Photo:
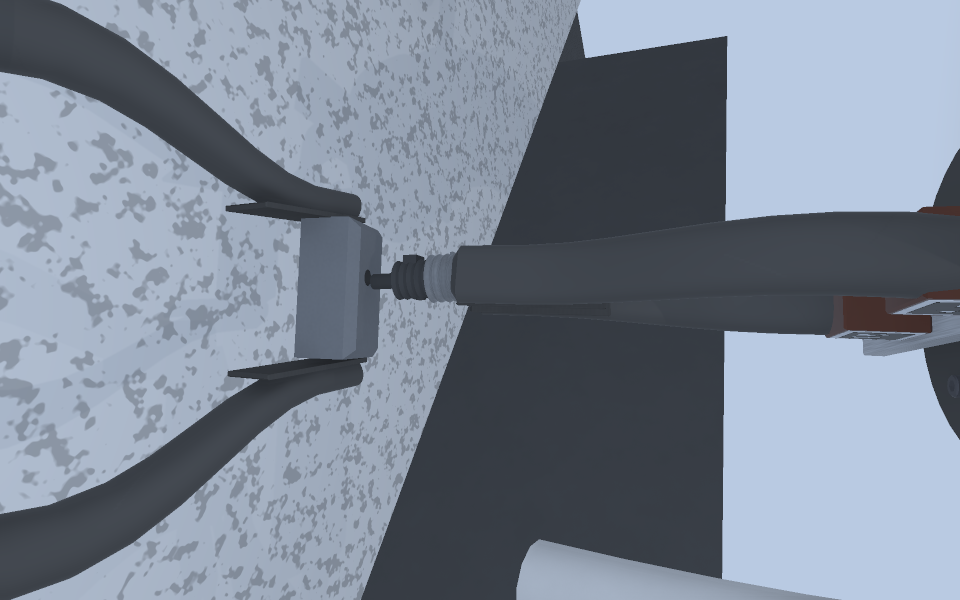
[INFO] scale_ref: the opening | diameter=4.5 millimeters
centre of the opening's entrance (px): [367, 277]
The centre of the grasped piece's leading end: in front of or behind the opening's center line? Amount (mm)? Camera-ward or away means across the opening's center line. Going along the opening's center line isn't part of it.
0.6 mm behind
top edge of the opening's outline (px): [367, 269]
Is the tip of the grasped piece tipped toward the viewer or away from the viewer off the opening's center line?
away
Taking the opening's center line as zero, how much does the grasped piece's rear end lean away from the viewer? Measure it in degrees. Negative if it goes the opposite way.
-5.6
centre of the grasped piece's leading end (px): [373, 281]
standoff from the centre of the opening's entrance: 1.4 mm
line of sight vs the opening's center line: 67.0 degrees
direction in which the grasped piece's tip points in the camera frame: [-0.95, 0.04, 0.30]
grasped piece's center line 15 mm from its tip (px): [424, 279]
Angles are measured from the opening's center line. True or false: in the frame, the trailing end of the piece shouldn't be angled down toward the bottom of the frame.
False
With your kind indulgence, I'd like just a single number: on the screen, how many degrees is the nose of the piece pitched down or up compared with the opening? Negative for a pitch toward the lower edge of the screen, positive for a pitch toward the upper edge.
-3.3°
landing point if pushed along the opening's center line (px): [368, 281]
